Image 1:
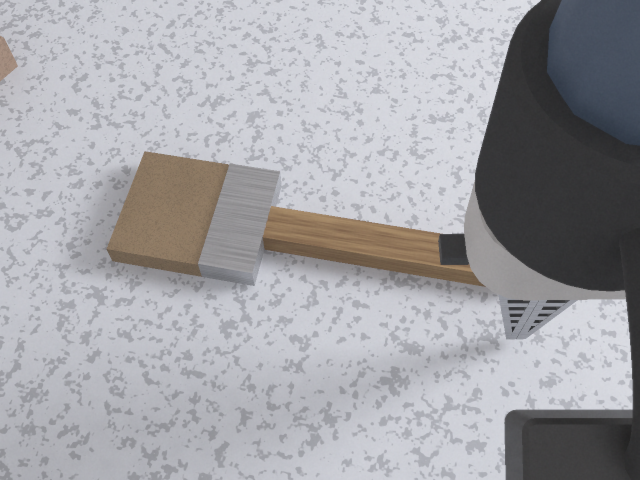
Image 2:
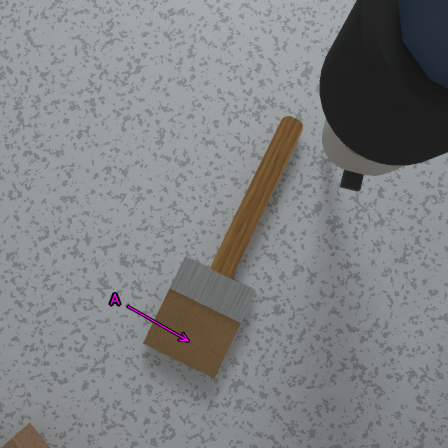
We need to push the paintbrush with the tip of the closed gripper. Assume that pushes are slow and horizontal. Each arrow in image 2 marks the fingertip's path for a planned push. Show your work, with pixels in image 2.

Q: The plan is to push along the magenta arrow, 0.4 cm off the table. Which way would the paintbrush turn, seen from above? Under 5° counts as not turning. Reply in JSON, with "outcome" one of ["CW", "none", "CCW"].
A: Center of mass: (222, 269)
Path: (127, 306) to (187, 340)
Looking along the push, its line passes 6.0 cm right of the center of mass.
Pushing on the right turns it counterclockwise.
Answer: {"outcome": "CCW"}
